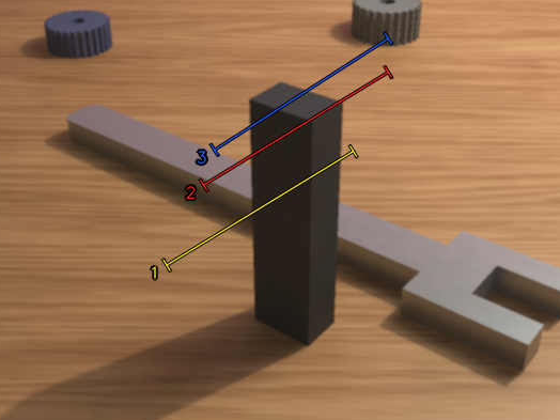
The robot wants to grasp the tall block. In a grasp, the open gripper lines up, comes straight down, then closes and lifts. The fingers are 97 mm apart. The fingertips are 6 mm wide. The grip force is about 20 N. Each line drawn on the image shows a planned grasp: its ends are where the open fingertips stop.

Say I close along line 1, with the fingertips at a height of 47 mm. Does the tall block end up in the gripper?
Yes.
